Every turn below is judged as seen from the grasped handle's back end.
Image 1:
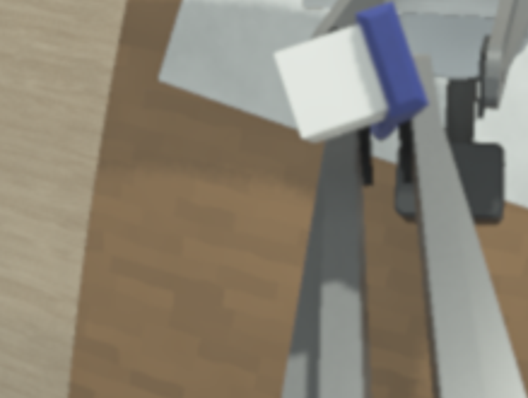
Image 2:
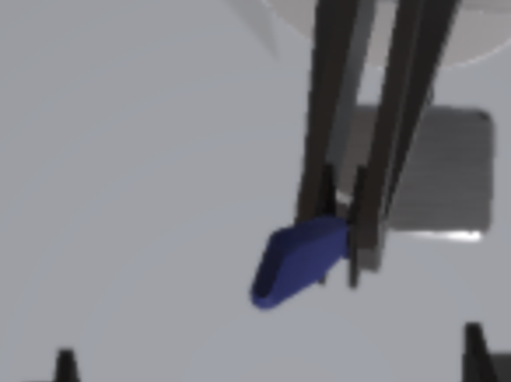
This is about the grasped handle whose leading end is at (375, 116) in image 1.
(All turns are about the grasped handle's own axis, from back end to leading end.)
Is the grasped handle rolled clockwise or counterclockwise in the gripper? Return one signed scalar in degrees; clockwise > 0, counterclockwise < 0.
-15.2
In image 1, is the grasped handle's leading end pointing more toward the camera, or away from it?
Away
